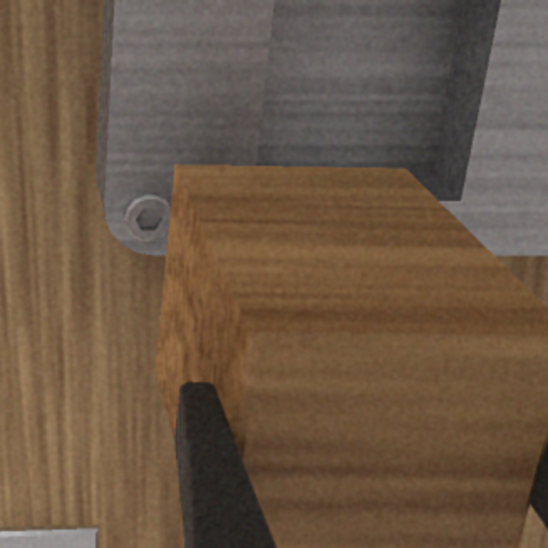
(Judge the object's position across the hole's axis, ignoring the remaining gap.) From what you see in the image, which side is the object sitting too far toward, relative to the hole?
The left
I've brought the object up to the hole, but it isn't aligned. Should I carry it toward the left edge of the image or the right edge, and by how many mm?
The right edge, 13 mm
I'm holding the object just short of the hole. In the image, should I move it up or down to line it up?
up
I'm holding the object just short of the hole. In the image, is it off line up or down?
down
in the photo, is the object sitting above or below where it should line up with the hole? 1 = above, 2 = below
2
